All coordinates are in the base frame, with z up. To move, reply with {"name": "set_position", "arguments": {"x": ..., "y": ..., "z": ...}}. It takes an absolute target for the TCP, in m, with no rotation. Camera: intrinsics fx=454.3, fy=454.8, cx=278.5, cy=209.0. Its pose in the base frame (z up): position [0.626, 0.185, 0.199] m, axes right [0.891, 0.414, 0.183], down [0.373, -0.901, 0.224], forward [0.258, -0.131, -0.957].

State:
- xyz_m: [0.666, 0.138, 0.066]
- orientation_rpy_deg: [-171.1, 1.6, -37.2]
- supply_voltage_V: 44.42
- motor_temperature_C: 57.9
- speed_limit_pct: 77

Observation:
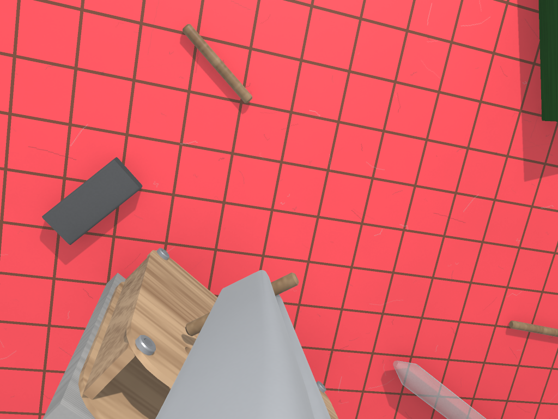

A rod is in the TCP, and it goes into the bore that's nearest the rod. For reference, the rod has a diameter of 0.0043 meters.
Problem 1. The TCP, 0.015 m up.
{"name": "set_position", "arguments": {"x": 0.666, "y": 0.138, "z": 0.081}}
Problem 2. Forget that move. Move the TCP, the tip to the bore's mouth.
{"name": "set_position", "arguments": {"x": 0.669, "y": 0.133, "z": 0.069}}
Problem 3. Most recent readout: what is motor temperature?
57.9 C
